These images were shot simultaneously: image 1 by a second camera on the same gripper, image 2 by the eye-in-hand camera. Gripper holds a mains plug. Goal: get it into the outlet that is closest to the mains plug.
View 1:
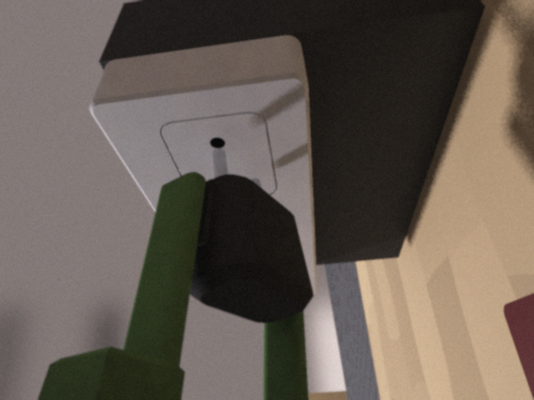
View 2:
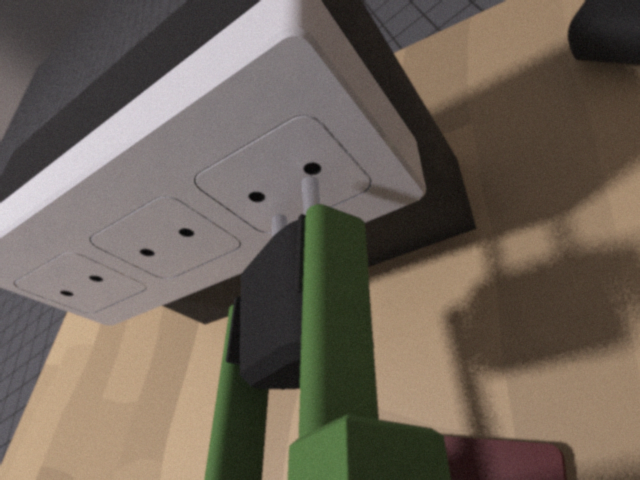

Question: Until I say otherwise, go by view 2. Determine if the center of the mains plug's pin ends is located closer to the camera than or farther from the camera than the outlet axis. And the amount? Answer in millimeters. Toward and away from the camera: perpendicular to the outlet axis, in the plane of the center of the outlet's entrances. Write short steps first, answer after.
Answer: View 2: tip at (293, 199), outlet at (283, 183)
View 1: tip at (237, 167), outlet at (224, 163)
Let g be the gap along the axis, d the offset away from view 2's camera, and s the offset to the right in view 2
s ≈ 2.9 mm
In view 2 it looks 4.2 mm out along the axis: 0.74 g + 0.67 d - 0.01 s = 4.2
In view 1 it looks 4.3 mm across the axis (right is positive): 0.91 d + 0.42 s = 4.3
Solving: g = 2.6 mm, d = 3.4 mm
=> 3.4 mm farther
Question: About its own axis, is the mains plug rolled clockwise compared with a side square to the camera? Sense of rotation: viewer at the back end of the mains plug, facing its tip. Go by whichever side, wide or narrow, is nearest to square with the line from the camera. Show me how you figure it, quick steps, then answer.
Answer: Across its tip, its midline runs from (286, 197) to (300, 201)
Square to the camera, that would run from (286, 200) to (301, 199)
So it's rolled about 28° clockwise
=> yes
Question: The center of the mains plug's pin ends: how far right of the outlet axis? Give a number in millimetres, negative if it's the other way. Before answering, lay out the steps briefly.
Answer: Tip at (293, 199), outlet at (283, 183)
Gap along the axis ≈ 2.7 mm
Pushed straight in, it lands at (293, 192)
Its miss has a component of 10.7 px right
Scale that way ≈ 3.69 px/mm
Offset = 10.7 / 3.69 = 2.9 mm
=> 2.9
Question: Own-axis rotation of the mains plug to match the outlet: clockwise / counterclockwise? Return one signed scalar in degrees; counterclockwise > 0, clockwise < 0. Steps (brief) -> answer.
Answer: Across its tip, its midline runs from (286, 197) to (300, 201)
Matched to the outlet, that would run from (289, 196) to (298, 202)
So it's rolled about 27° counterclockwise
=> -27
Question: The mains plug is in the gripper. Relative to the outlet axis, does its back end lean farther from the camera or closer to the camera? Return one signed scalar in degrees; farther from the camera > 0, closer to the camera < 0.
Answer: 6
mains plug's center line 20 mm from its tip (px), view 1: (244, 217)
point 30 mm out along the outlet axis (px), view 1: (220, 241)
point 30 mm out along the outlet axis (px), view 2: (279, 281)
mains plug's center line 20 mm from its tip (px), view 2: (297, 266)
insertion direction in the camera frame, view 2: [-0.02, -0.82, 0.57]
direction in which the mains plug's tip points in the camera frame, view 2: [-0.08, -0.87, 0.48]
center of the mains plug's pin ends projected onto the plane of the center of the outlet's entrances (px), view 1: (237, 161)
